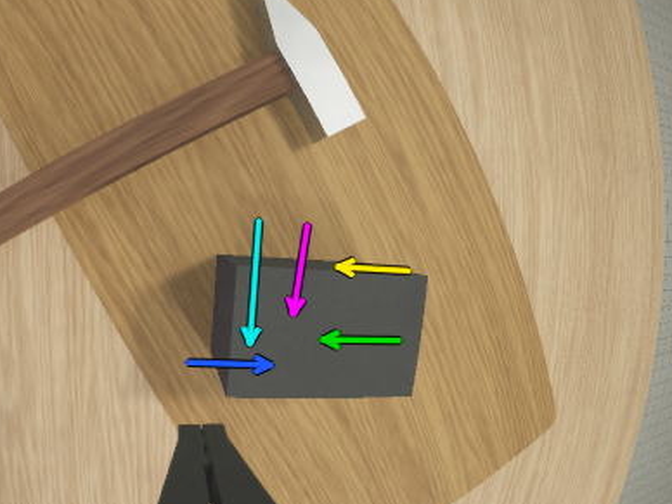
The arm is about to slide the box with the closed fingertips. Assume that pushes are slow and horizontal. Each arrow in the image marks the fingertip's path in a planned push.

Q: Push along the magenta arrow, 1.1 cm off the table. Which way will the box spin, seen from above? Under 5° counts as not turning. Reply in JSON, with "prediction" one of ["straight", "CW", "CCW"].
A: {"prediction": "straight"}
